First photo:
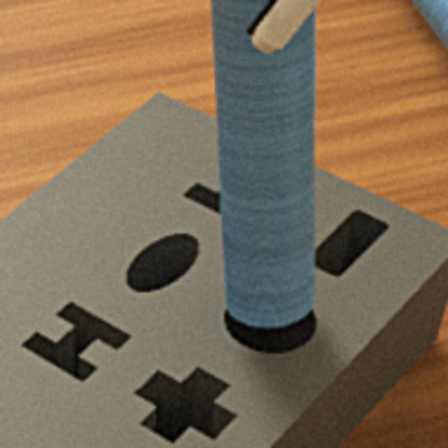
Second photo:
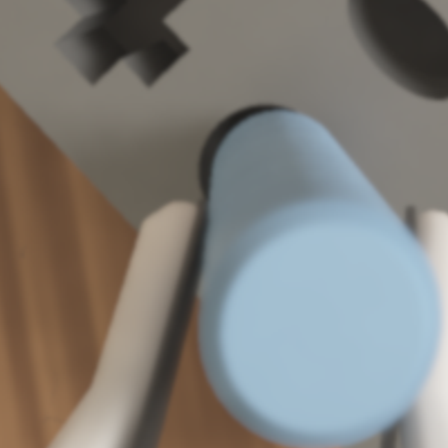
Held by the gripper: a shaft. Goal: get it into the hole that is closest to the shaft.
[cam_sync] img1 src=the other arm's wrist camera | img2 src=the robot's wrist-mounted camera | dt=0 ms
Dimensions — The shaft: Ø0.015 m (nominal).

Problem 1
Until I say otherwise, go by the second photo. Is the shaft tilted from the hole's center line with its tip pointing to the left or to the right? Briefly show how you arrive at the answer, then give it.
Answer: Tip at x=278, y=175
50 mm back along its center line: x=297, y=239
If it were straight, that would be at x=187, y=296
The difference has a component of 108.5 px to the right
At about 11.96 px/mm, that's 108.5 / 11.96 = 9.1 mm
Its rear end leans asin(9.1 / 50) = 10° that way, so its tip points to the left
Answer: Left

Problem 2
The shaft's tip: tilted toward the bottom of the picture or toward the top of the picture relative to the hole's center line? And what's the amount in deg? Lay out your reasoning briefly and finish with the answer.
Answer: Tip at x=278, y=175
50 mm back along its center line: x=297, y=239
If it were straight, that would be at x=187, y=296
The difference has a component of 53.6 px toward the top of the picture
At about 11.95 px/mm, that's 53.6 / 11.95 = 4.5 mm
Its rear end leans asin(4.5 / 50) = 5° that way, so its tip points toward the bottom of the picture
Answer: 5° down

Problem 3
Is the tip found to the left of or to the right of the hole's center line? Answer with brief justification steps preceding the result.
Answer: Tip at x=278, y=175, hole at x=265, y=171
Gap along the axis ≈ 1.4 mm
Pushed straight in, it lands at x=279, y=172
Its miss has a component of 14.7 px to the right
Scale that way ≈ 8.52 px/mm
Offset = 14.7 / 8.52 = 1.7 mm
Answer: Right
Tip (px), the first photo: x=270, y=306
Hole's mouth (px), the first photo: x=270, y=319
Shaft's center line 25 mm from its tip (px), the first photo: x=266, y=177
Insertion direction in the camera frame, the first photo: [0.03, 0.61, 0.79]
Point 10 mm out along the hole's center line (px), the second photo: x=250, y=189
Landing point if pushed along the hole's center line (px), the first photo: x=269, y=312

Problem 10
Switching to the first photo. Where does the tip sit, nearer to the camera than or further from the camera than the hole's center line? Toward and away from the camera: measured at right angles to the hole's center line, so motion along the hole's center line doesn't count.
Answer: Further

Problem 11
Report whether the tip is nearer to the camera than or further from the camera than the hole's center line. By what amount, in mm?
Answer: 1.7 mm further

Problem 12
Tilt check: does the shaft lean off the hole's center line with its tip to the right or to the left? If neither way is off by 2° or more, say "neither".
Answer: Right

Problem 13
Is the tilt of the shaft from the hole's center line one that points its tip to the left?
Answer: No
